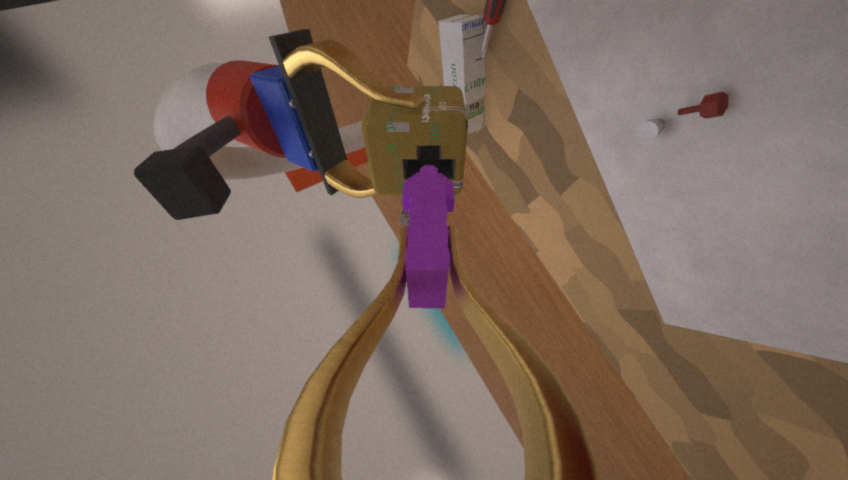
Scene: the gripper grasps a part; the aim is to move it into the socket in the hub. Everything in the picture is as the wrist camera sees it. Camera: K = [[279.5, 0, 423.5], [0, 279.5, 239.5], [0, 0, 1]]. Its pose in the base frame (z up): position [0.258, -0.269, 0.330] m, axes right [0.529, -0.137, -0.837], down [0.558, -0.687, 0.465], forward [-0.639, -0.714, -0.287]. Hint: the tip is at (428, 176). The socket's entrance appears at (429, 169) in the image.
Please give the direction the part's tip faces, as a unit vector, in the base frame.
[-0.83, 0.02, -0.55]

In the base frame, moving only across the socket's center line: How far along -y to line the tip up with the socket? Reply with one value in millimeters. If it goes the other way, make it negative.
+3.7

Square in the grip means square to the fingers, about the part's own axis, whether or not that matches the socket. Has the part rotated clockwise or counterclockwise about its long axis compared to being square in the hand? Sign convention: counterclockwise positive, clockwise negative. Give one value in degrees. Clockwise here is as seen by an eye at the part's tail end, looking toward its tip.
0

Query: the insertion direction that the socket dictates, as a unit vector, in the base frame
[-0.83, 0.00, -0.56]

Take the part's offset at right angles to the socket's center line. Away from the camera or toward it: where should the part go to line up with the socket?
Away from it

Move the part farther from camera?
Yes

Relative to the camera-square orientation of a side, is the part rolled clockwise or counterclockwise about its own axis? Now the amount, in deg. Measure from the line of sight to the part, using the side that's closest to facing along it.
0°

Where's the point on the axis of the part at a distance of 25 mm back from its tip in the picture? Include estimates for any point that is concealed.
(428, 209)

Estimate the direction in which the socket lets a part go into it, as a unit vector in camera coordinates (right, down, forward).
[0.03, -0.72, 0.69]

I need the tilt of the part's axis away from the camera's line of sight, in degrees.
34

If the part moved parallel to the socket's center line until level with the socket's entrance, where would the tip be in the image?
(429, 163)
